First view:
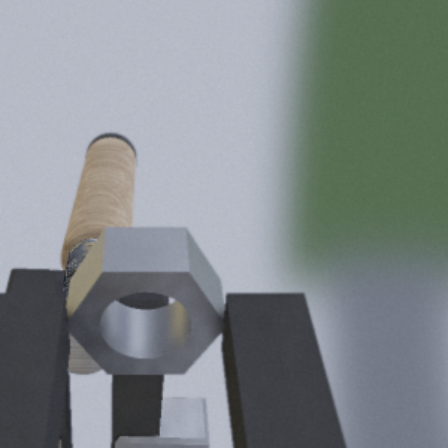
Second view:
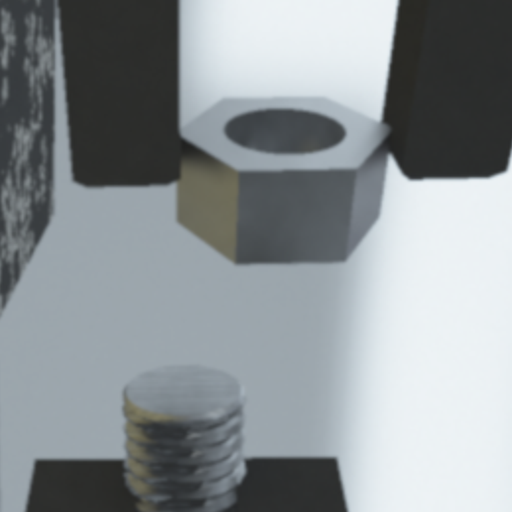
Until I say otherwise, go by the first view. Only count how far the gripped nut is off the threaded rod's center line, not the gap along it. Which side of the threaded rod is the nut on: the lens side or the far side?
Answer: the lens side
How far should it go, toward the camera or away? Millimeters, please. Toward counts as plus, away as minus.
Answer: -20.7 mm
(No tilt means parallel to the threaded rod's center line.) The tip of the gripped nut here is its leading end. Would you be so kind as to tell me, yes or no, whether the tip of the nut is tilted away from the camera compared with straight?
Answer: No
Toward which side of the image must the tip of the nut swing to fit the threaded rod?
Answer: Right
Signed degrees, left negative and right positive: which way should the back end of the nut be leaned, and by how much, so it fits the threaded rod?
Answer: -1.5°
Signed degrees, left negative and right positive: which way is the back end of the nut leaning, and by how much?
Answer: +1.5°
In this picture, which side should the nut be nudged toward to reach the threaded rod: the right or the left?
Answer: It should be nudged toward the left.
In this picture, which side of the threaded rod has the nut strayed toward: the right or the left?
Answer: It has strayed toward the right.
